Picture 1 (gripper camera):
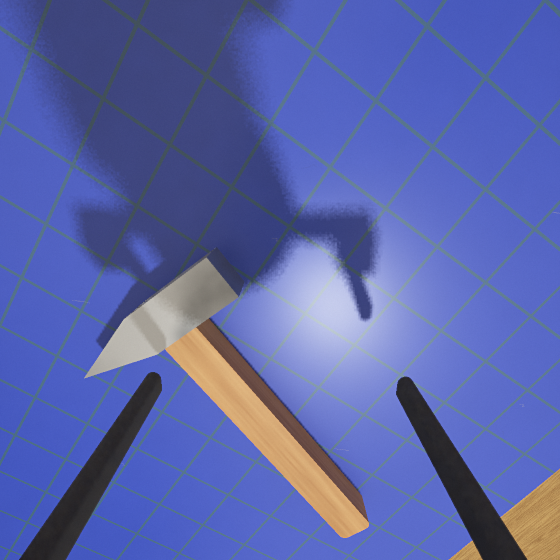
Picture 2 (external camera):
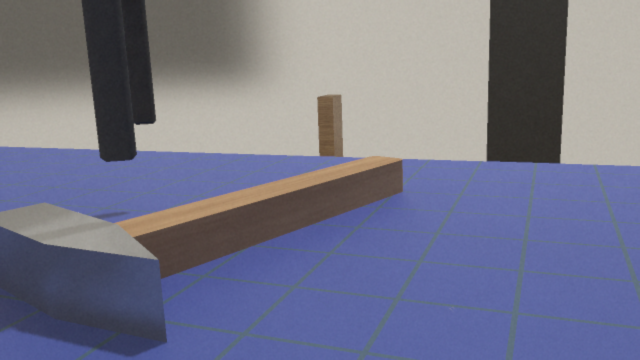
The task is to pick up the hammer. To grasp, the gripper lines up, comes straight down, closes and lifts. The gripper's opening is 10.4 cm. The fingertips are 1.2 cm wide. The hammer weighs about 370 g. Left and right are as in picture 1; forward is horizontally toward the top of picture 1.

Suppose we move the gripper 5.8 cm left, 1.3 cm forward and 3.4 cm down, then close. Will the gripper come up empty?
No
